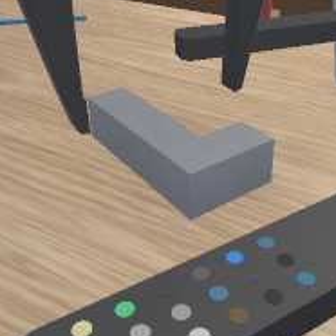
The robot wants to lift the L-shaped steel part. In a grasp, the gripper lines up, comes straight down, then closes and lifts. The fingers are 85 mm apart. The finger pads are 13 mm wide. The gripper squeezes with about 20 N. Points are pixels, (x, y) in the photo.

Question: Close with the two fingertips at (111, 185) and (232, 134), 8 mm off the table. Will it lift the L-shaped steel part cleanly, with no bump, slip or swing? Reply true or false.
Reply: true
